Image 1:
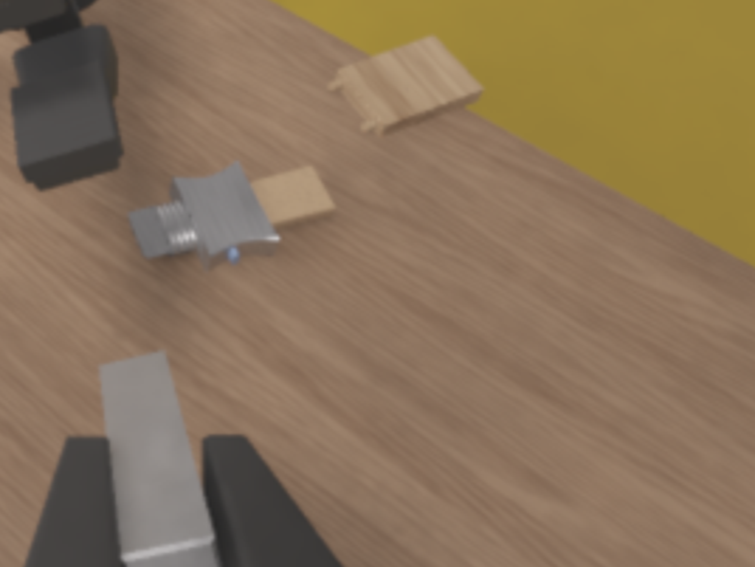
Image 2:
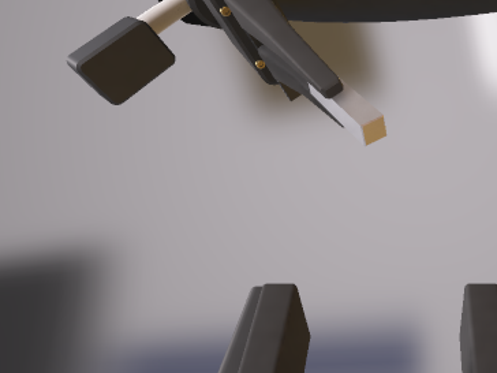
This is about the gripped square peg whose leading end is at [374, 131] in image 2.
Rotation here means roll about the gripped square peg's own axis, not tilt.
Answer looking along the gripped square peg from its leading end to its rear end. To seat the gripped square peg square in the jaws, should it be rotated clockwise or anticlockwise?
Anticlockwise
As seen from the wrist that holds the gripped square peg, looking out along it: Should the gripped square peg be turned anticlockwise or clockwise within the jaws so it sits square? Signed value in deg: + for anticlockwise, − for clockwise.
-14
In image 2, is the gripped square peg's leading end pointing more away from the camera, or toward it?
Toward
